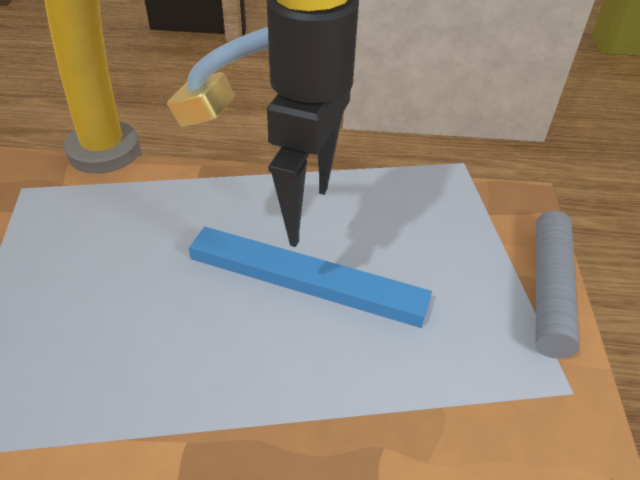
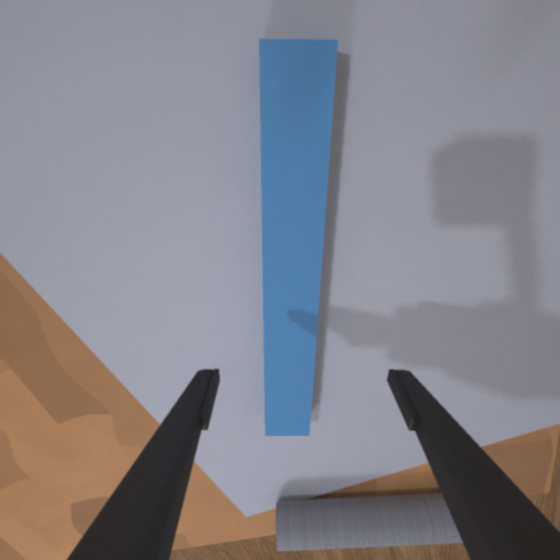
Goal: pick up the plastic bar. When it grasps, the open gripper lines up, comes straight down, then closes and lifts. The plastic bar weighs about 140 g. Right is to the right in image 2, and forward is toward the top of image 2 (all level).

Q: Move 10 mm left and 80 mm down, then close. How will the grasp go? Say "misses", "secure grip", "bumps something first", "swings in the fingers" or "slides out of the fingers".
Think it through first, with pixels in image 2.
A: Open fingertips: (226, 287) and (331, 288)
Their height above the table: 8 mm
Way in: clear.
The fingers overlap it by 10 mm from their tips.
Width at the pads: 34 mm
Once gripped, the pads press on it head-on.
Weight: about 140 g
Center of mass: (290, 286), 1 mm horizontally from the middle of where it's gripped
The pads can hold that.
Answer: secure grip

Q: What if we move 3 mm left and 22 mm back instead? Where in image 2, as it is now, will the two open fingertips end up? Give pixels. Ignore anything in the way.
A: (216, 412) and (372, 412)

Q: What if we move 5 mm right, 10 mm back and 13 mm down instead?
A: (238, 372) and (386, 372)

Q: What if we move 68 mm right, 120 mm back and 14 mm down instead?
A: (351, 510) and (462, 510)

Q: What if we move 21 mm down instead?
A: (228, 342) and (372, 342)

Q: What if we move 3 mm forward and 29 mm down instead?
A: (230, 327) and (368, 328)

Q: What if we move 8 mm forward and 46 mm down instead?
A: (234, 302) and (361, 302)

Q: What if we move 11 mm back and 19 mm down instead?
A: (229, 363) and (370, 364)

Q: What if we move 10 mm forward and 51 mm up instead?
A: (179, 490) and (460, 490)
